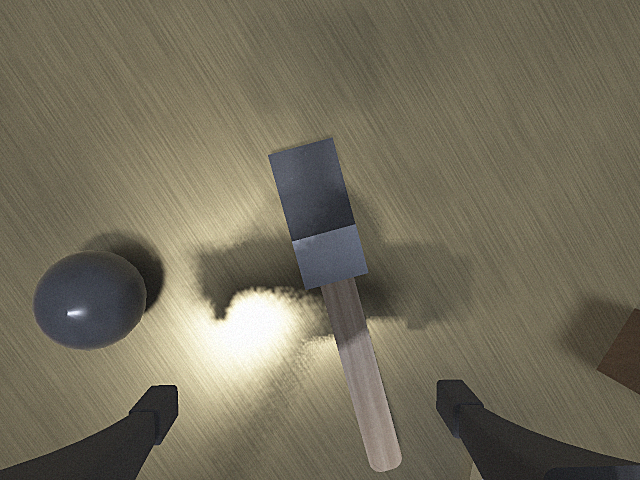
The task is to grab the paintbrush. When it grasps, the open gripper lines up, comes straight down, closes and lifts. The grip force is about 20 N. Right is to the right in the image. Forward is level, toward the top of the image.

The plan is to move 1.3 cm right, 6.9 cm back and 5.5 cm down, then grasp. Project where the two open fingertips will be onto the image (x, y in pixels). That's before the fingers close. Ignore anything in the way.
(238, 472) and (423, 467)

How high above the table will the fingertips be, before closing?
0.8 cm

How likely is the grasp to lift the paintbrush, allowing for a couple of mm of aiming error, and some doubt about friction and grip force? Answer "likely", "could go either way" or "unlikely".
could go either way
